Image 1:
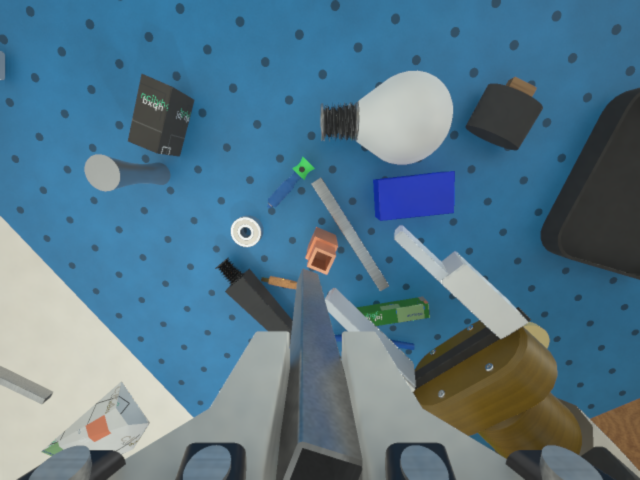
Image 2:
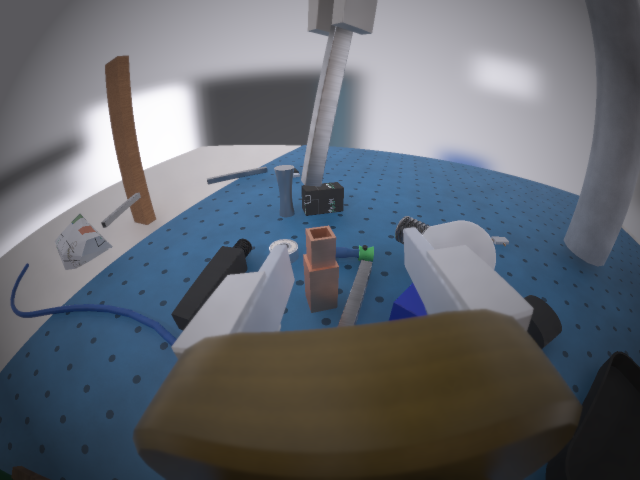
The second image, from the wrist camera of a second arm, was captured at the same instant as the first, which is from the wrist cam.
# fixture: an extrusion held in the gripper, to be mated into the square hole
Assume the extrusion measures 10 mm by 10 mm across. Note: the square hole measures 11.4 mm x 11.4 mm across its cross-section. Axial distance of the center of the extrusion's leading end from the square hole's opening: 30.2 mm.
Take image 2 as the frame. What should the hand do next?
Tilt the extrusion's rear end 11 degrees to the left and 2 degrees toward the viewer, pivoting on its tip. Roll it 2 degrees clockwise, as seen from its rear end. Shift the extrusion 5.3 mm to the right and 5.9 mm toward the viewer. Then guide it straight in.
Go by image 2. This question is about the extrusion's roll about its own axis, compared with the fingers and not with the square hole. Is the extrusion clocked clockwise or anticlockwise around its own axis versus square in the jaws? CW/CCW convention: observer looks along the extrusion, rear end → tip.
clockwise
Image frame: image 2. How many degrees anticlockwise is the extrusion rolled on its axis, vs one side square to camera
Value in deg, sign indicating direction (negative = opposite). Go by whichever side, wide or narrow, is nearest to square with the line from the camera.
18
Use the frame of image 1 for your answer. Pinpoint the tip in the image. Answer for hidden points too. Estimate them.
(307, 279)
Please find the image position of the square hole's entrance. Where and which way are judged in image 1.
(321, 261)
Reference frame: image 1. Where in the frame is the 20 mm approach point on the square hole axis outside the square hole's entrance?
(321, 271)
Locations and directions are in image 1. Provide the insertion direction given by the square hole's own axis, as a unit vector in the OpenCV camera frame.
[0.03, -0.25, 0.97]
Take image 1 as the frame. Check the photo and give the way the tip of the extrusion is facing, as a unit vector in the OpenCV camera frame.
[-0.05, -0.08, 1.00]
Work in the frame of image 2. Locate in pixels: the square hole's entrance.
(320, 232)
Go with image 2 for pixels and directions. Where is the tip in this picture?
(310, 183)
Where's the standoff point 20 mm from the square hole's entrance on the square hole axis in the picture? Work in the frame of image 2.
(320, 203)
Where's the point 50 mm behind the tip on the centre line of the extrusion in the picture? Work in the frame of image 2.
(327, 97)
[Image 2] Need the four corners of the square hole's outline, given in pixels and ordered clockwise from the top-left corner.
(309, 229), (326, 227), (332, 236), (313, 238)
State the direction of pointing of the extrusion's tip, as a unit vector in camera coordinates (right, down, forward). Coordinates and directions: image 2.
[-0.19, 0.85, 0.49]
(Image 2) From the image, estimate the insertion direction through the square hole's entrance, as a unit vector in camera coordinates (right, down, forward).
[0.00, 0.84, 0.54]
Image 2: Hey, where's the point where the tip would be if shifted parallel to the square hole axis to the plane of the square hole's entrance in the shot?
(311, 228)
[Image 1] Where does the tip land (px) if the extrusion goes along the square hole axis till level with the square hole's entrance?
(310, 262)
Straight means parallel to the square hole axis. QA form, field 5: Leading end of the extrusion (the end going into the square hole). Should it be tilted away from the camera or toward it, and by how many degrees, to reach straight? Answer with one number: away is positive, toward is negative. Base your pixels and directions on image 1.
-10°
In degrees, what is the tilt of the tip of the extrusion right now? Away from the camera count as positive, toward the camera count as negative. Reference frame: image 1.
+10°
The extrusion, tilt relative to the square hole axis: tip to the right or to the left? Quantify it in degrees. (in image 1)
left, 4 degrees
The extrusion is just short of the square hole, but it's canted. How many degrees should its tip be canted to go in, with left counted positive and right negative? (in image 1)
-4°
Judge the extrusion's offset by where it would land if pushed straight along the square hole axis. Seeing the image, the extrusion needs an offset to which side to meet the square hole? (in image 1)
The right
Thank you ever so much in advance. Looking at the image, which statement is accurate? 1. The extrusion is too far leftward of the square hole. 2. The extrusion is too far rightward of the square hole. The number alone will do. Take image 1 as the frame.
1
